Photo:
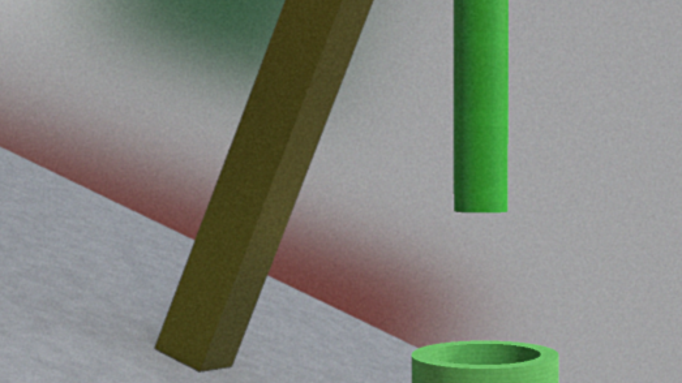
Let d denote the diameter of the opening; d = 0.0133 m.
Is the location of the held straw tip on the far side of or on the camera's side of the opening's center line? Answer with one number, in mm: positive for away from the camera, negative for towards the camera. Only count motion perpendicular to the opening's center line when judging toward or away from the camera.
9.7
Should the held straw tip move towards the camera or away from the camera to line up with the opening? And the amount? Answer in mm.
9.7 mm towards
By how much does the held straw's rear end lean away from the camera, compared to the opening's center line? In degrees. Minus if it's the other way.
0
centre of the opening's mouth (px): (485, 353)
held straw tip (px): (480, 211)
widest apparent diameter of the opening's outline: 111 px
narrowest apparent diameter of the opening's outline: 21 px
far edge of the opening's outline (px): (484, 343)
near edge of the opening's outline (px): (485, 364)
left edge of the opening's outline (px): (429, 353)
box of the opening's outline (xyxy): [429, 343, 540, 364]
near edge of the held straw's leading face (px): (480, 213)
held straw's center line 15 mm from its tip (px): (480, 90)
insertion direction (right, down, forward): [0.00, 0.99, 0.13]
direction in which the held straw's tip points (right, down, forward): [0.00, 0.99, 0.12]
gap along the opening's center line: 16.3 mm
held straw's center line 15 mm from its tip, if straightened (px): (480, 90)
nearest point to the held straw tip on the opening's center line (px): (485, 217)
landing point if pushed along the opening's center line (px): (480, 339)
